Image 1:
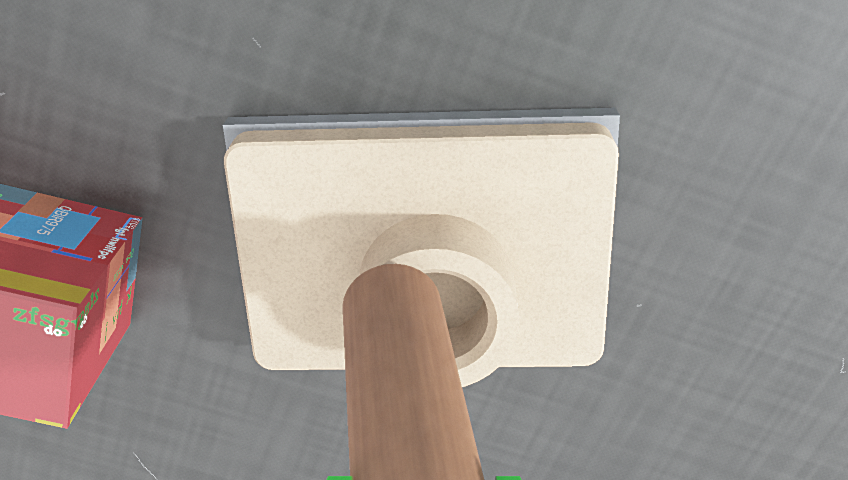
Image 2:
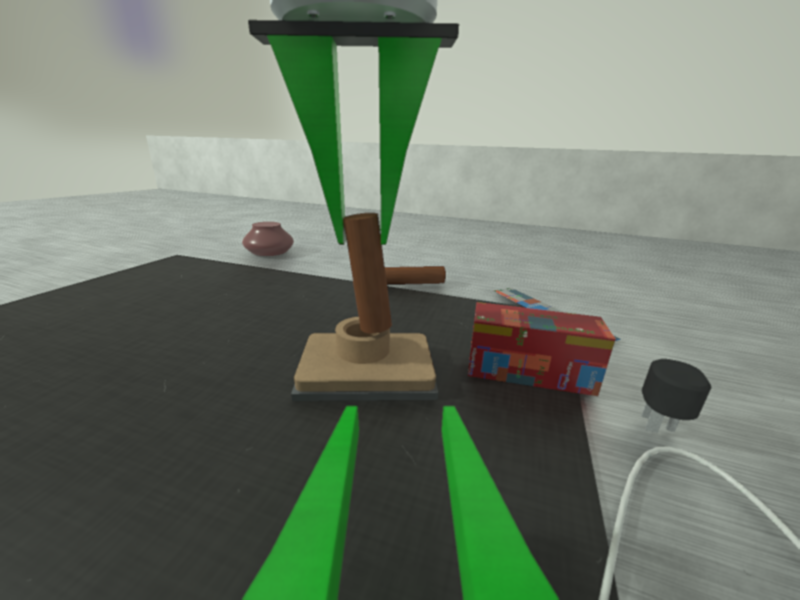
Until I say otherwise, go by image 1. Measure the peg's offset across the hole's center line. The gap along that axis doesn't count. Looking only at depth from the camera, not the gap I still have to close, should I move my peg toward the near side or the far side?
Toward the far side.
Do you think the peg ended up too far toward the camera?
Yes
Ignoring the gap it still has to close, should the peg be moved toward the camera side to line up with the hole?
No
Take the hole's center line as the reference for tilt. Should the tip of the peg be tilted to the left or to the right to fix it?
The tip should be tilted to the right.
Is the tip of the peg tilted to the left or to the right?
The tip is tilted to the left.
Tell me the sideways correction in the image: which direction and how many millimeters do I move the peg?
Right, 10.0 mm
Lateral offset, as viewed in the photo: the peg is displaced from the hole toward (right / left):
Left
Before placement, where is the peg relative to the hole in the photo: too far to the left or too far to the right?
It's too far to the left.
